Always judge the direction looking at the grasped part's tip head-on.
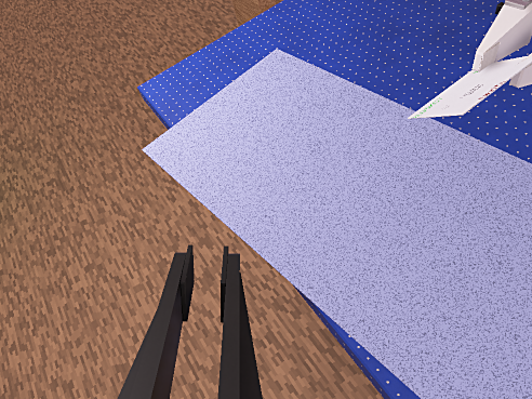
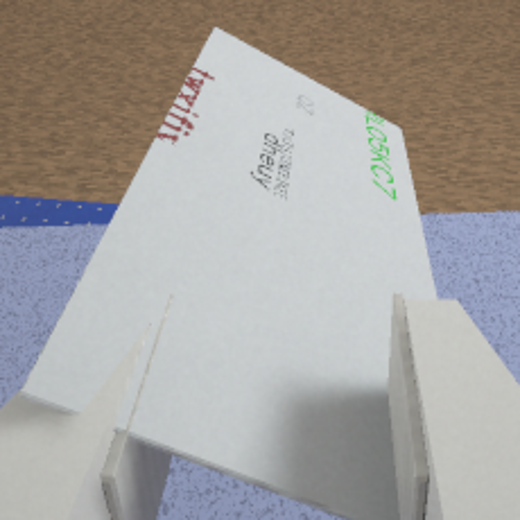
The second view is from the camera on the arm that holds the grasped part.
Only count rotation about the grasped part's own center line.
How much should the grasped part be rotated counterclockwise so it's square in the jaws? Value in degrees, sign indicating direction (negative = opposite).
-31.9
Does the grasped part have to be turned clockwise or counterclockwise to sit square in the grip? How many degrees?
Clockwise, 31.9 degrees
